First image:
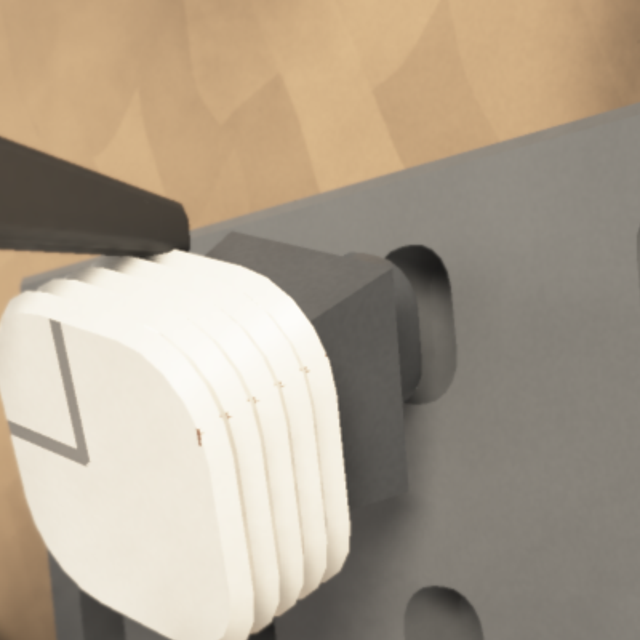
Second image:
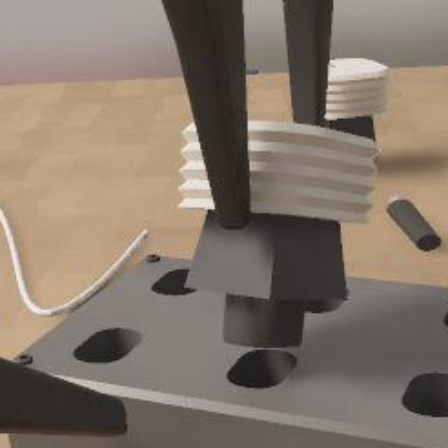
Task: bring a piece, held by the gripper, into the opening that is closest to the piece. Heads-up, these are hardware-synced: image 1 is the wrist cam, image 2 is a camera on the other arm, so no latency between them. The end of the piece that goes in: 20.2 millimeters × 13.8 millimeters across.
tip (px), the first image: [378, 326]
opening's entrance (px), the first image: [413, 325]
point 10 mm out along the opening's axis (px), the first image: [357, 327]
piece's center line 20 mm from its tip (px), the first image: [269, 389]
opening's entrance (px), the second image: [262, 368]
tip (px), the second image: [261, 343]
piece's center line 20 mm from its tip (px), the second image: [270, 253]
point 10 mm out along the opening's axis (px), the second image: [261, 328]
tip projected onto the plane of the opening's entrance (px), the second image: [262, 368]
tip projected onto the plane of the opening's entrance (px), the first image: [413, 325]
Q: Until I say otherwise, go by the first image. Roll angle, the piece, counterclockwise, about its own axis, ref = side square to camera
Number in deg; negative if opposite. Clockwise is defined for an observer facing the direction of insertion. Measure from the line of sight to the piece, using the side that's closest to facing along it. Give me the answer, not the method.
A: -34
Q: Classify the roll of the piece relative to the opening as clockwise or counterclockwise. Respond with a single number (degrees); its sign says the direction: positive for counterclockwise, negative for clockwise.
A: -20
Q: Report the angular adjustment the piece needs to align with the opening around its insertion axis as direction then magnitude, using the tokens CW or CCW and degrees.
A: CCW 20
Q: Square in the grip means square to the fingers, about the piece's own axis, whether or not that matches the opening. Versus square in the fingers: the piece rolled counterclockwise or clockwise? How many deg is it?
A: 20° clockwise
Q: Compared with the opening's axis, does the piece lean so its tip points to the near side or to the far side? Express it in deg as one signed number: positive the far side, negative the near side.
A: 2
